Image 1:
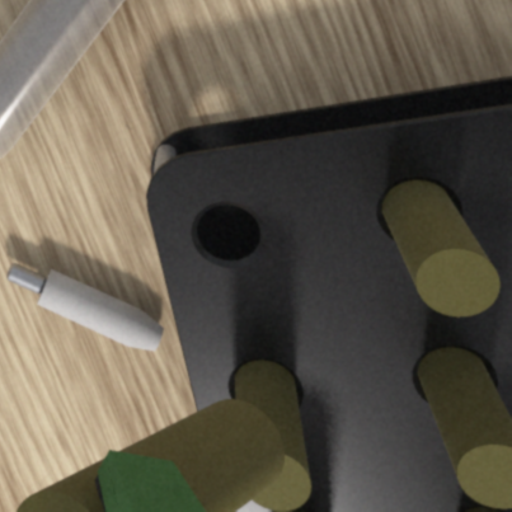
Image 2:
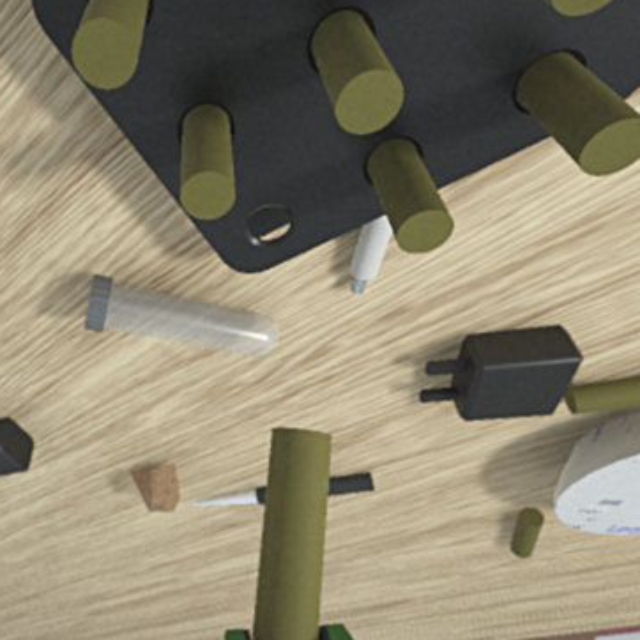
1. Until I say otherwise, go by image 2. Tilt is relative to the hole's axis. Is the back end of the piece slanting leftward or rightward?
It slants leftward.
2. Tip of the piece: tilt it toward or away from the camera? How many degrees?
Away, 25.2°
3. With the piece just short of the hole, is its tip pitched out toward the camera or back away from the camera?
Out toward the camera
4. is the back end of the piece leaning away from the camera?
yes
